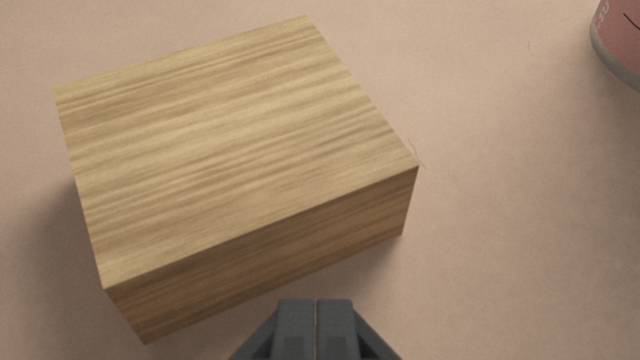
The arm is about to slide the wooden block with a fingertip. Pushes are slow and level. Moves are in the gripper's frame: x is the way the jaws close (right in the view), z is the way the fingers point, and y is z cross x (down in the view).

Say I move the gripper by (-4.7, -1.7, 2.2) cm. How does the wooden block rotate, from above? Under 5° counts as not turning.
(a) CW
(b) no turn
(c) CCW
a

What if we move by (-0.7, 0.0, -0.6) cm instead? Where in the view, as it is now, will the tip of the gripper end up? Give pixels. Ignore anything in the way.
(278, 343)
